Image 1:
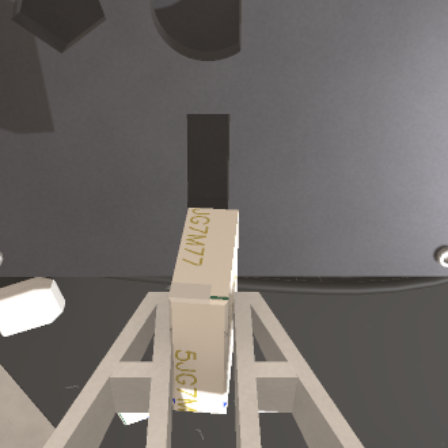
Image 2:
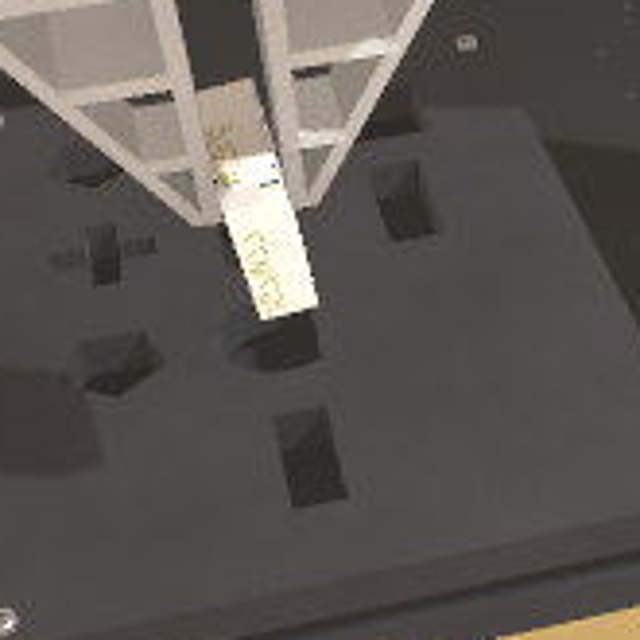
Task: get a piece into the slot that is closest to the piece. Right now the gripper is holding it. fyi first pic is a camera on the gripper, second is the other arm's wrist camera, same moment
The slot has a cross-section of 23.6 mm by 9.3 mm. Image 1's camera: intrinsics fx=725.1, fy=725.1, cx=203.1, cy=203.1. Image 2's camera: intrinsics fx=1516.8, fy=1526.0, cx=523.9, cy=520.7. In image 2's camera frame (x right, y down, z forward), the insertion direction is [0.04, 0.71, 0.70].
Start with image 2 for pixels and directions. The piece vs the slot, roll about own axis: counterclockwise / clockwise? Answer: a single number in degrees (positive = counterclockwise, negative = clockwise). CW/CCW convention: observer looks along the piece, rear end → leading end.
0
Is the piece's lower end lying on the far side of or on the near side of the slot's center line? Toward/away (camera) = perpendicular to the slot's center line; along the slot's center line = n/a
Near side
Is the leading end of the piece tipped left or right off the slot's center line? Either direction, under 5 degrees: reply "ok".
Right
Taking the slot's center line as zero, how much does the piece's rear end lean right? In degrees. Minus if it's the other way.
-6
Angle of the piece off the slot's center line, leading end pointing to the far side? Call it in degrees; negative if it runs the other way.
+6
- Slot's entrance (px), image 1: (207, 165)
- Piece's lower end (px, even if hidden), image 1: (213, 262)
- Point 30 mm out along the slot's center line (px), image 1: (209, 230)
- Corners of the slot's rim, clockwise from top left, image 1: (186, 114), (229, 114), (228, 212), (187, 212)
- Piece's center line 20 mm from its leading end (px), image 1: (201, 342)
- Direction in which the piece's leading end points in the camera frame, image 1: [0.10, -0.54, 0.84]
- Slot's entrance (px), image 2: (310, 455)
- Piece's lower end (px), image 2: (278, 263)
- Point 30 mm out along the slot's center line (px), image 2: (281, 307)
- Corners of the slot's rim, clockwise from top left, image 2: (272, 416), (326, 405), (350, 497), (292, 509)
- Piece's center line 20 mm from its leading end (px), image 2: (241, 154)
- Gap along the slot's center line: 38.7 mm
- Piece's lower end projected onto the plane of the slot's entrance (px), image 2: (315, 460)
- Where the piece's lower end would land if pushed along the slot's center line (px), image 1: (210, 170)
